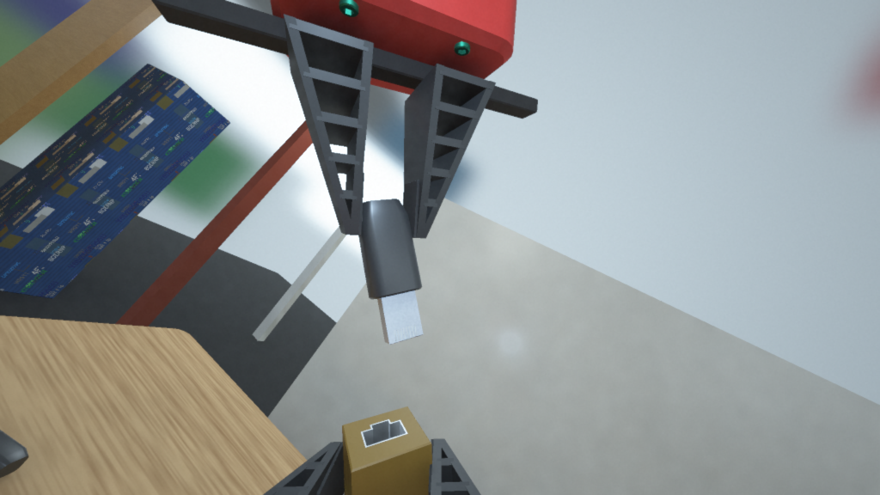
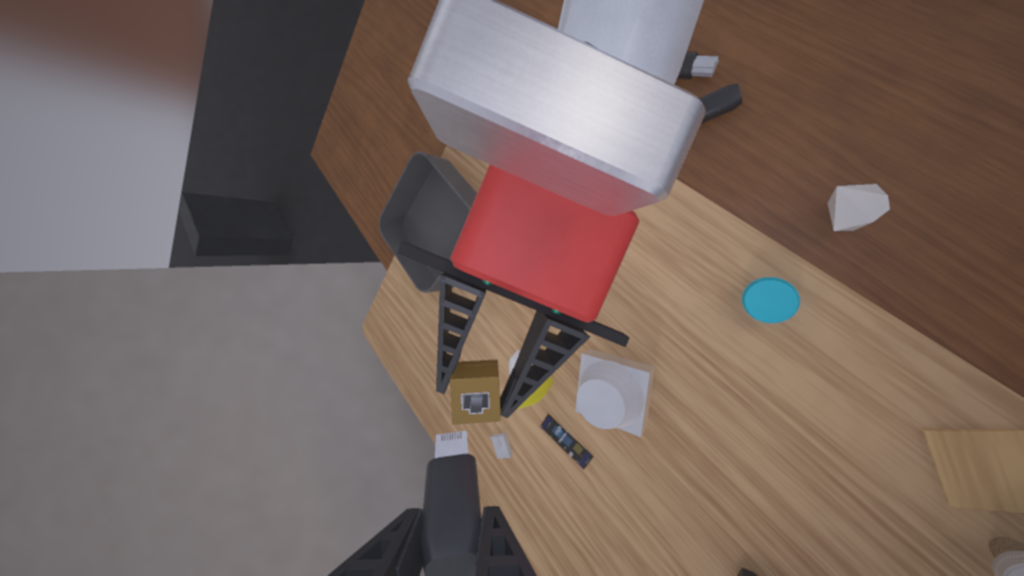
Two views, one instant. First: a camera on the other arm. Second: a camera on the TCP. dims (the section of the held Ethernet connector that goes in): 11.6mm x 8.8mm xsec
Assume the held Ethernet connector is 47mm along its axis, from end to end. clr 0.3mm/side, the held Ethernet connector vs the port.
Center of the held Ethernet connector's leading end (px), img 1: (404, 338)
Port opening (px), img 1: (384, 432)
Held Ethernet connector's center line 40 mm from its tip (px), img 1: (382, 223)
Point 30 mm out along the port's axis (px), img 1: (380, 337)
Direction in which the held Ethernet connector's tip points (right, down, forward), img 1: [0.20, 0.97, -0.13]
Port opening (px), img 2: (475, 401)
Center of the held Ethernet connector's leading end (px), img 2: (452, 439)
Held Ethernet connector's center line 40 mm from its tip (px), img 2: (452, 544)
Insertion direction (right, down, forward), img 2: [-0.07, -0.11, 0.99]
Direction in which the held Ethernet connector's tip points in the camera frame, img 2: [-0.18, -0.26, 0.95]
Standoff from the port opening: 28 mm
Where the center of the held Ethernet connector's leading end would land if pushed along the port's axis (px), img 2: (458, 404)
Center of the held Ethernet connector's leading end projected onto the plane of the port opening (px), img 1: (407, 423)
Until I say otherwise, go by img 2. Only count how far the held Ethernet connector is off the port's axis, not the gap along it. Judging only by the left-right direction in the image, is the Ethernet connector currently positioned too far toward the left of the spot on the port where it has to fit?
Yes
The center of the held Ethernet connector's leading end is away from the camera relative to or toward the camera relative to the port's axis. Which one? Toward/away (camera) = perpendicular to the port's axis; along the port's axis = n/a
Away
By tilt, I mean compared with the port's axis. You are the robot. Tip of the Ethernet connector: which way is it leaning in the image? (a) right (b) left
b
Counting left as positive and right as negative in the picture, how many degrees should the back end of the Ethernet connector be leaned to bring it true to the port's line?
7°
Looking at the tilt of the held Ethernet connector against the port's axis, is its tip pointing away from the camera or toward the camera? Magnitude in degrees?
Toward, 8°
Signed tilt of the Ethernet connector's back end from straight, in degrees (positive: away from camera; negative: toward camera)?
+8°
